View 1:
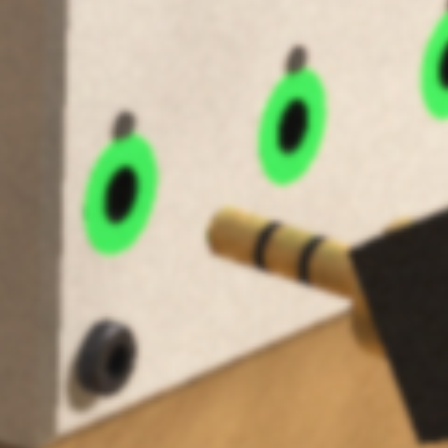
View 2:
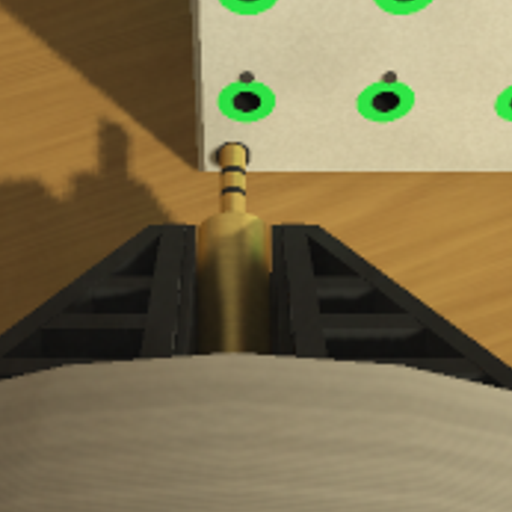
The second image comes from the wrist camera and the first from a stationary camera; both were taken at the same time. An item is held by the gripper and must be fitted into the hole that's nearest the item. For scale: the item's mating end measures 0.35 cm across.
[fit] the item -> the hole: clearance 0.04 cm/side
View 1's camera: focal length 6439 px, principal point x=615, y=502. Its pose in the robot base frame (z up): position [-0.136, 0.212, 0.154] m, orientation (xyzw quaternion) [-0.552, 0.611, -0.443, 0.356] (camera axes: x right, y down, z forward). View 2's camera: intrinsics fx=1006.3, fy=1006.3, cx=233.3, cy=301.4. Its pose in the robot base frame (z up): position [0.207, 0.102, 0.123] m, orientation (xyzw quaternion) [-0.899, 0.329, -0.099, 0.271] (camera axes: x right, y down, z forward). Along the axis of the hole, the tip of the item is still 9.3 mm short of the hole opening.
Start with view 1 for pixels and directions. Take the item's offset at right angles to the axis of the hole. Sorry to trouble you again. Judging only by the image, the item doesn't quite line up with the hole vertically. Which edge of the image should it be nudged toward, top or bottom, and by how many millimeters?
Top, 0.6 mm

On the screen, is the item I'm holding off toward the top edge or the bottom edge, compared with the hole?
bottom

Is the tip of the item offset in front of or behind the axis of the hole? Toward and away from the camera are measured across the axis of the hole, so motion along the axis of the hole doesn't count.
In front

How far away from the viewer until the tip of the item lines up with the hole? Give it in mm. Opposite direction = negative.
1.9

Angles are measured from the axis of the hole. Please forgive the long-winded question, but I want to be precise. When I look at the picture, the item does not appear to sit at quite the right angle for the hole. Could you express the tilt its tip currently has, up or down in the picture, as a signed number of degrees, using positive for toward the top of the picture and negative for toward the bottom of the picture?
+2.9°

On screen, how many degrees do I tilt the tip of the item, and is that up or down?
2.9°, down
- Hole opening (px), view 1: x=120, y=194
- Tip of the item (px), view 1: x=216, y=229
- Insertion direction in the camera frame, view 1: [-0.84, -0.23, 0.48]
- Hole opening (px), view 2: x=246, y=101
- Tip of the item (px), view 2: x=232, y=149
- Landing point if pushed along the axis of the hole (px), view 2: x=232, y=100
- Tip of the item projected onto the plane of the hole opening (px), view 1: x=102, y=199
